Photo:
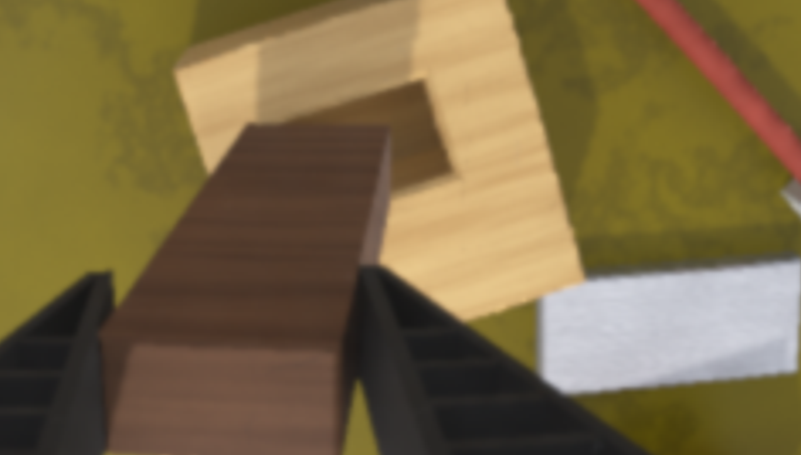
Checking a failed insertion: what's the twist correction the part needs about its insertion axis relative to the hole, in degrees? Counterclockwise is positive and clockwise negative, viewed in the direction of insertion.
17.0°

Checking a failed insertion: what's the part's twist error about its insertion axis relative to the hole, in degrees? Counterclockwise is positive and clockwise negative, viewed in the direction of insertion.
-17.0°

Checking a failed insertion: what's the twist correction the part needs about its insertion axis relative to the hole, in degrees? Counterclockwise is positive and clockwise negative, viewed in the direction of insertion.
17.0°

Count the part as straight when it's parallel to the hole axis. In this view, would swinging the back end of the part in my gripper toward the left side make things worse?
Yes

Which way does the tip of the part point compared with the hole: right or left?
Right

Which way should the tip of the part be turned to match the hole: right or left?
Left

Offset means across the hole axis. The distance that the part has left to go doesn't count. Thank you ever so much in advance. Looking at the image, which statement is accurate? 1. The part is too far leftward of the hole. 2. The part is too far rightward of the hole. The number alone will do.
1

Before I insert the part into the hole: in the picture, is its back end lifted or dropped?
Dropped

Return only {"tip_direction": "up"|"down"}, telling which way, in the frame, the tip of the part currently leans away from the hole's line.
{"tip_direction": "up"}

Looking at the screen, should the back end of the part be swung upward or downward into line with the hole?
upward
